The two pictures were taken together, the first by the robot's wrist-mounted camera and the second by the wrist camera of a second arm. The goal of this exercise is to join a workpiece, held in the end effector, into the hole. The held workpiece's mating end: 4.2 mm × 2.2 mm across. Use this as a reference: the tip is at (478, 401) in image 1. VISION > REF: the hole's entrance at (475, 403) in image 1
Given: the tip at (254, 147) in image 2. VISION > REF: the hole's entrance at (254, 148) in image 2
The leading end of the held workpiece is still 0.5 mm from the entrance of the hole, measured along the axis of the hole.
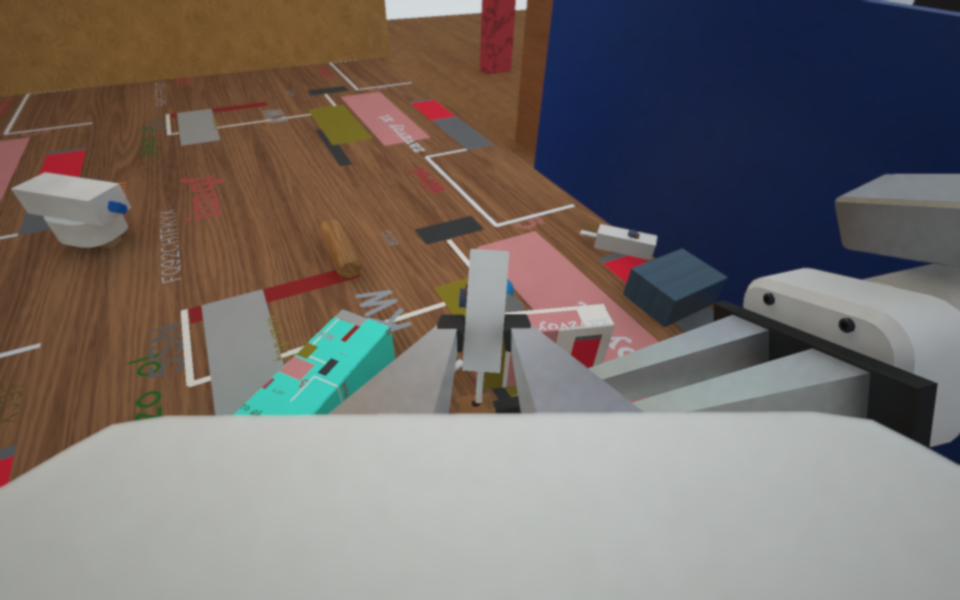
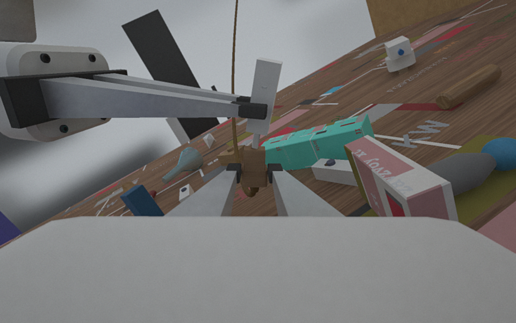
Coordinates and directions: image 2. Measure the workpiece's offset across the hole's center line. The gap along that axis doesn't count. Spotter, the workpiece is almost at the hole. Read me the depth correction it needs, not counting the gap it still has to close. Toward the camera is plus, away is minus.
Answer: -1 mm
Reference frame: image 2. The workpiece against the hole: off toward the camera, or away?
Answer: toward the camera
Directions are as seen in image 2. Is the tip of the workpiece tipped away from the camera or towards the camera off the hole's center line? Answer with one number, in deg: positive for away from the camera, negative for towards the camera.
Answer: 11
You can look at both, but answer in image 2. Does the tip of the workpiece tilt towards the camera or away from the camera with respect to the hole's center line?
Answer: away
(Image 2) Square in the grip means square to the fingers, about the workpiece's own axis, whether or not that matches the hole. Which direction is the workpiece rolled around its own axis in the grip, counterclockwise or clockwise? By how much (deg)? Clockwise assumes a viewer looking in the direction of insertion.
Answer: Can't tell exactly from this view: somewhere between 5 degrees clockwise and 31 degrees counterclockwise. A closer look or another angle would help.
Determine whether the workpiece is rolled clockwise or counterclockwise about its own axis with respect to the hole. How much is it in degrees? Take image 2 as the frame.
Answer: Can't tell exactly from this view: probably between 14 degrees clockwise and 22 degrees counterclockwise. A closer look or another angle would help.
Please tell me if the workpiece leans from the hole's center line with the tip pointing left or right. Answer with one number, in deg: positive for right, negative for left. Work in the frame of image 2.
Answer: -9
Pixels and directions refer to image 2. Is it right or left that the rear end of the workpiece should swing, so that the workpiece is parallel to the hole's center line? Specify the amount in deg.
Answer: 9 degrees left
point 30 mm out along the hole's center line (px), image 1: (467, 320)
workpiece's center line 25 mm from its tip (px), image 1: (483, 329)
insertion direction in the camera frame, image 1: [0.09, 0.95, 0.29]
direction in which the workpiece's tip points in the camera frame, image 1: [-0.07, 0.99, 0.11]
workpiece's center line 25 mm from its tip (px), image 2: (261, 109)
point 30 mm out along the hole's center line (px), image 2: (254, 99)
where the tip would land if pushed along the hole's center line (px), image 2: (254, 148)
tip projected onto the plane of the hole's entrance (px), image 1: (478, 402)
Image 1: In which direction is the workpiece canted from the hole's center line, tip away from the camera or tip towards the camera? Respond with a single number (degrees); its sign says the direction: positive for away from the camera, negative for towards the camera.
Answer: -10
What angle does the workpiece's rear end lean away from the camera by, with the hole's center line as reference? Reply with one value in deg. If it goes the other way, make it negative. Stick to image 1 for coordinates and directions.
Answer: 10
